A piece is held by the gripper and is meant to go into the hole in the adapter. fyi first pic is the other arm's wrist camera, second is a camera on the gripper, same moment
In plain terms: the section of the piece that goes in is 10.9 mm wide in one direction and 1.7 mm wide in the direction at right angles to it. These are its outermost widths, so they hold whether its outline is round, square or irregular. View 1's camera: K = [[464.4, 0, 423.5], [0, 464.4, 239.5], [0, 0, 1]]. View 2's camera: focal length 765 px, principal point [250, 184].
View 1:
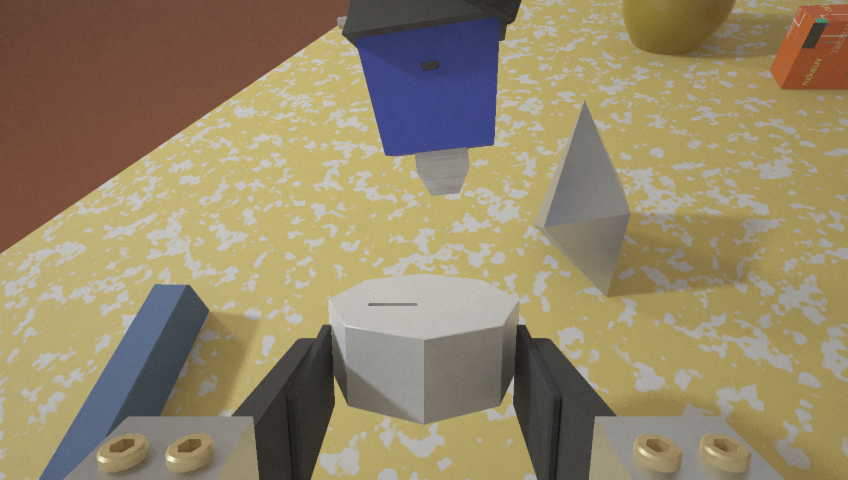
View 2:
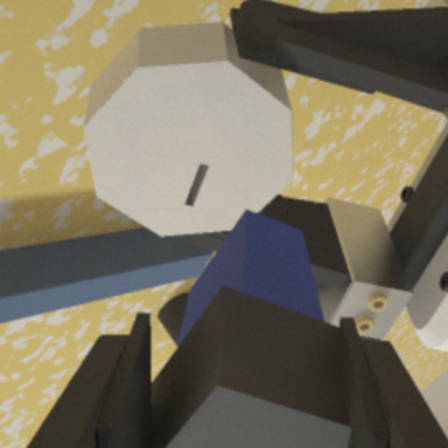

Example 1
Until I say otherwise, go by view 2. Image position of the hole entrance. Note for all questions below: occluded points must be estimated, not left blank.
[196, 185]

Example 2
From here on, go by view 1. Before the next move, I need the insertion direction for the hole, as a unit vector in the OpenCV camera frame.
[0.00, 0.98, 0.20]

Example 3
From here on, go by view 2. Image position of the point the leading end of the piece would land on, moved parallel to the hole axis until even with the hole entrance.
[235, 146]

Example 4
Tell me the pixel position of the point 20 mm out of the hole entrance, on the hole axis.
[199, 245]

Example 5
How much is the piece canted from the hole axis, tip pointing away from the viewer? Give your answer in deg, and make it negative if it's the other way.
-4.2

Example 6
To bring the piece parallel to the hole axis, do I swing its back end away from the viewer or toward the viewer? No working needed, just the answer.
toward

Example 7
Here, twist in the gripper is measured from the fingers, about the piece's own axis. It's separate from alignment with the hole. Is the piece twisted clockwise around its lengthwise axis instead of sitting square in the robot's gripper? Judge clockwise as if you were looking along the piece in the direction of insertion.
yes

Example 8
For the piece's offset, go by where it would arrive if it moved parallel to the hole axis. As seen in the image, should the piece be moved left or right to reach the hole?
Left

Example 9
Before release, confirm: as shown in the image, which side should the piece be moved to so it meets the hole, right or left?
Left

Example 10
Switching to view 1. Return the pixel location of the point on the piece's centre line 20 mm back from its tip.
[435, 96]

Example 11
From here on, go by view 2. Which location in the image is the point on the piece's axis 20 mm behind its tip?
[242, 309]

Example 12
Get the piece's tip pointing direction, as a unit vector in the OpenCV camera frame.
[0.01, -0.64, 0.77]

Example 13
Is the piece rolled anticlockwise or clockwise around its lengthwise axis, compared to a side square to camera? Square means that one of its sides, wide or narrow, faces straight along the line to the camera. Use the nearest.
clockwise

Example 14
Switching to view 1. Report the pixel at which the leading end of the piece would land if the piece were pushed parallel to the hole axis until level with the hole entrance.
[444, 311]

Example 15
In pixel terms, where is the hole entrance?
[392, 304]

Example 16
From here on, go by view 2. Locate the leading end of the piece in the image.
[244, 224]

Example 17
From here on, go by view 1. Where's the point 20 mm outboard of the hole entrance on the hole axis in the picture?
[391, 218]

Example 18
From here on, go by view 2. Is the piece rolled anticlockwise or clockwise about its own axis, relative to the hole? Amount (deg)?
7.2° clockwise

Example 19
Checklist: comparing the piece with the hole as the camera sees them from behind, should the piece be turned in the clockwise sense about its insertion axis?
No

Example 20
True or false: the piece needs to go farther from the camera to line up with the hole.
True

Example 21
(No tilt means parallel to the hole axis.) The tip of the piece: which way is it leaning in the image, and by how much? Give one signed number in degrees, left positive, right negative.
-5.7°

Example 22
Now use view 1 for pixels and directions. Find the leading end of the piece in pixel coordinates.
[445, 194]

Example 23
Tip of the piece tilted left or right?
Right

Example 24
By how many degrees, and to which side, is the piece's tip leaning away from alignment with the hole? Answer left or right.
6.0 degrees, right
